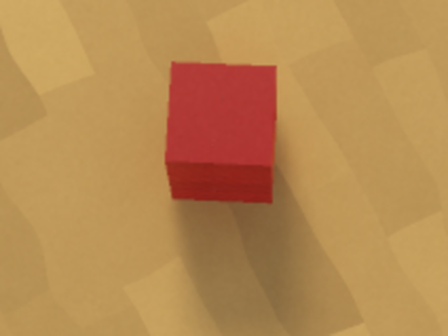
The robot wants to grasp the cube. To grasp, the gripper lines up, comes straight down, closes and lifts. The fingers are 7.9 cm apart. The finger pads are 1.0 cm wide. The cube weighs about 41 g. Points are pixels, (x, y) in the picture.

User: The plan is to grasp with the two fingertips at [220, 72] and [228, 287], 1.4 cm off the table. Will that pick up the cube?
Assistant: Yes.
